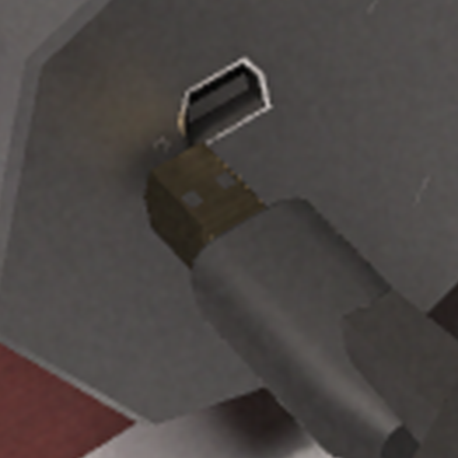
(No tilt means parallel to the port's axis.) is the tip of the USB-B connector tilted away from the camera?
yes

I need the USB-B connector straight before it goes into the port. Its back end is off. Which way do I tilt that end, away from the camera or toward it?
Away from the camera.

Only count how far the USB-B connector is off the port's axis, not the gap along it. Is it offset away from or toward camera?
Away

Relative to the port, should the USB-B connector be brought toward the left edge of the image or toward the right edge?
It should be brought toward the right edge.
